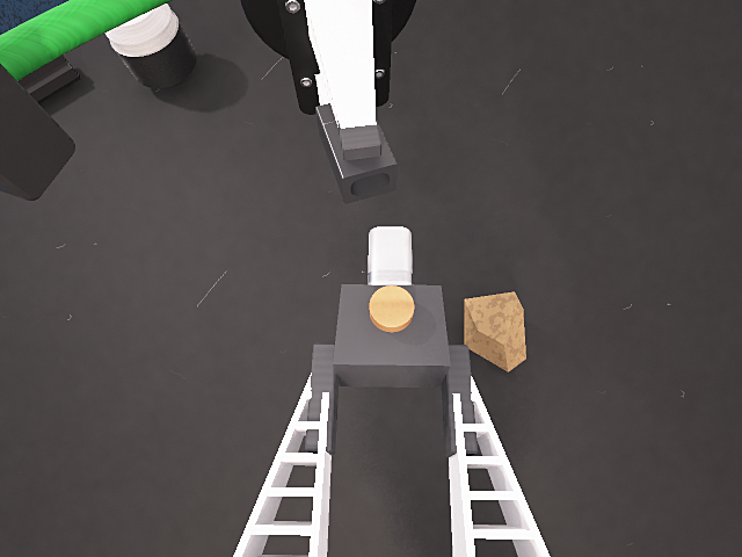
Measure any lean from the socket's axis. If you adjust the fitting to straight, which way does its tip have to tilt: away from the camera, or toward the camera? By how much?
Toward the camera, 5 degrees
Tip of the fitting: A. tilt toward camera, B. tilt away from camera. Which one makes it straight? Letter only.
A
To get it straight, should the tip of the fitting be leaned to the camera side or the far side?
Lean it 5° to the camera side.
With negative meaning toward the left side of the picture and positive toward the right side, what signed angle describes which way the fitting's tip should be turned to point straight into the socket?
-19°
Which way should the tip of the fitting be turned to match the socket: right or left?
Left
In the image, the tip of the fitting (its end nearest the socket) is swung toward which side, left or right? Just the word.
right
